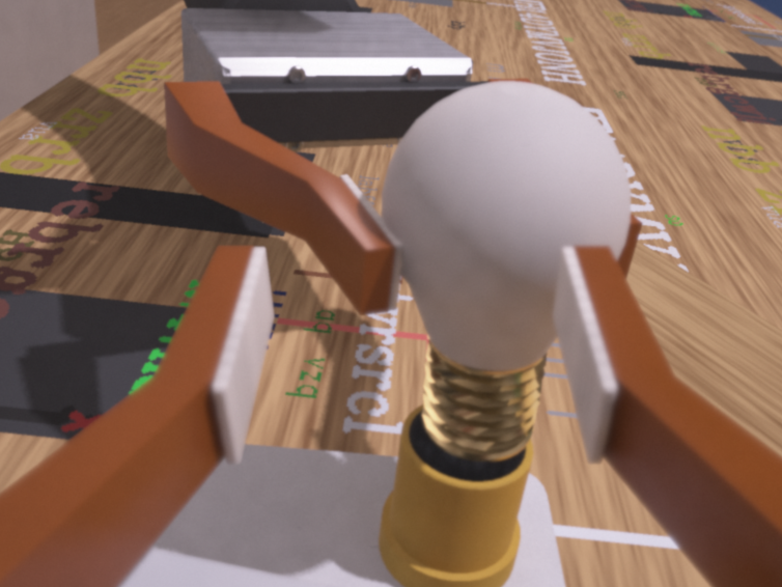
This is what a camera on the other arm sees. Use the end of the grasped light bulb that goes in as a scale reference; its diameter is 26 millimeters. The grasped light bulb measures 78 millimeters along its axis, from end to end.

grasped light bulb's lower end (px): [477, 424]
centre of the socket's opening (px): [467, 438]
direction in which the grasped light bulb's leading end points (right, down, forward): [-0.04, 0.84, 0.53]
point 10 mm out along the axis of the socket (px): [474, 404]
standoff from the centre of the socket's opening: 1.8 mm
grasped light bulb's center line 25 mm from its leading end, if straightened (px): [495, 334]
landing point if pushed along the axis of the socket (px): [476, 430]
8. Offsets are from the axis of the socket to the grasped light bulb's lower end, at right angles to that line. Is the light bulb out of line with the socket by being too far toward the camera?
No
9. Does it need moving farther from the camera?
No.
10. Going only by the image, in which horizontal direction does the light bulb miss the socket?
Rightward
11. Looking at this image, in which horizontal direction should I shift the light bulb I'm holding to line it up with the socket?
To the left.
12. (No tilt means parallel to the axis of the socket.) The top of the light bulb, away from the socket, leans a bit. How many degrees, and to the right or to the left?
3° to the left
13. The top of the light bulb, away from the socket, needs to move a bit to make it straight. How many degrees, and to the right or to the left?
3° to the right
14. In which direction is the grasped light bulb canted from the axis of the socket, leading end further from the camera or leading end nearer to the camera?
further
